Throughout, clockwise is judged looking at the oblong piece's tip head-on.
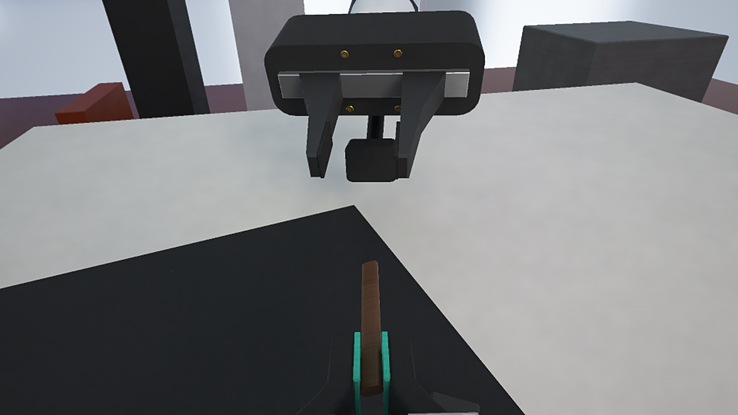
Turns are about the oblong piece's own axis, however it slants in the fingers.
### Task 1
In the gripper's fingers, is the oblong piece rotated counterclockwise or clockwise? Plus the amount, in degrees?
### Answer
19 degrees clockwise
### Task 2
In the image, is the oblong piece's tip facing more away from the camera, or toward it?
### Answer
Away
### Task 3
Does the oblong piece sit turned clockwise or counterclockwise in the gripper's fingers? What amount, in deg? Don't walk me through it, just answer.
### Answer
19 degrees clockwise
